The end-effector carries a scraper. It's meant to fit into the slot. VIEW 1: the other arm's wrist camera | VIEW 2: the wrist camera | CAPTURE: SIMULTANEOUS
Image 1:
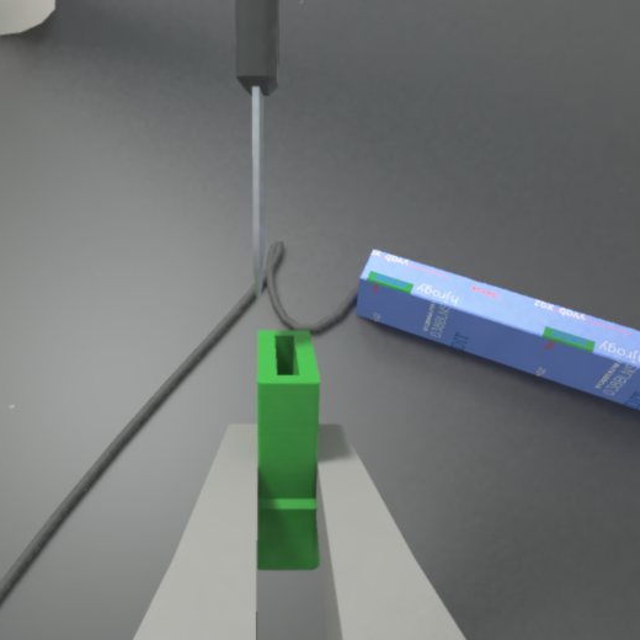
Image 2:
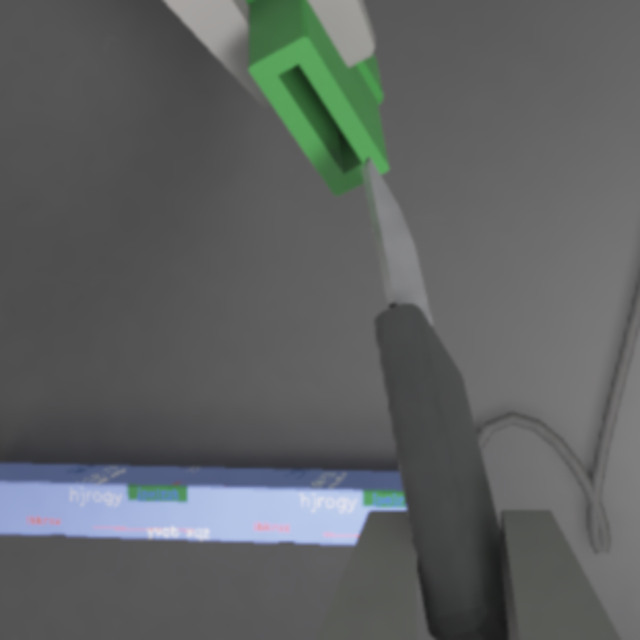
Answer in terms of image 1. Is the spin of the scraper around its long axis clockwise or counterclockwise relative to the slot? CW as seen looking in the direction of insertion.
Clockwise
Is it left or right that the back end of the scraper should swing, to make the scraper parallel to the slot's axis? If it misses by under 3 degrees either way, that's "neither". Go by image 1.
neither
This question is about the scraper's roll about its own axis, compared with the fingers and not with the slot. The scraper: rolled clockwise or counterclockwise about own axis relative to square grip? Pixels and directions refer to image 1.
Counterclockwise
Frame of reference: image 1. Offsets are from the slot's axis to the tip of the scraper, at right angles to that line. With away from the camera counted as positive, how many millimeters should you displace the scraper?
-12.1 mm
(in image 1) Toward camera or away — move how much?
12.1 mm toward the camera.
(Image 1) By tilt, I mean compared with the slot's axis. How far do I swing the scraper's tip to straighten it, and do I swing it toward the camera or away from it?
4°, away from the camera
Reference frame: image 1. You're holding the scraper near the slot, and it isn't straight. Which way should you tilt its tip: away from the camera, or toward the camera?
away
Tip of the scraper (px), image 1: (259, 292)
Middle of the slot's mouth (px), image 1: (286, 353)
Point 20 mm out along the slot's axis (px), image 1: (287, 268)
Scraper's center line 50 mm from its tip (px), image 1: (258, 65)
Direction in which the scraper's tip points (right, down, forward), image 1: [0.00, 0.95, 0.30]
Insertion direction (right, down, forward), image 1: [0.00, 0.93, 0.37]
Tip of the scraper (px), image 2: (383, 183)
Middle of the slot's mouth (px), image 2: (321, 121)
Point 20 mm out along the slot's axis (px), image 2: (327, 176)
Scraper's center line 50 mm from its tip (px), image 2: (422, 367)
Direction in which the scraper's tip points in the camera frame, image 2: [-0.15, -0.74, 0.66]
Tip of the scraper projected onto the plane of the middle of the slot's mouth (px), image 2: (378, 153)
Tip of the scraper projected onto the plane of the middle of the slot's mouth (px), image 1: (259, 336)
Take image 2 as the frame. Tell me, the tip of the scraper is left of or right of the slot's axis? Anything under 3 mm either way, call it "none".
Right
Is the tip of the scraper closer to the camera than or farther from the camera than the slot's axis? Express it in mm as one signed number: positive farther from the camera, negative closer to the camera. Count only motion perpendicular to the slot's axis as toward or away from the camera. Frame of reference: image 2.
8.9
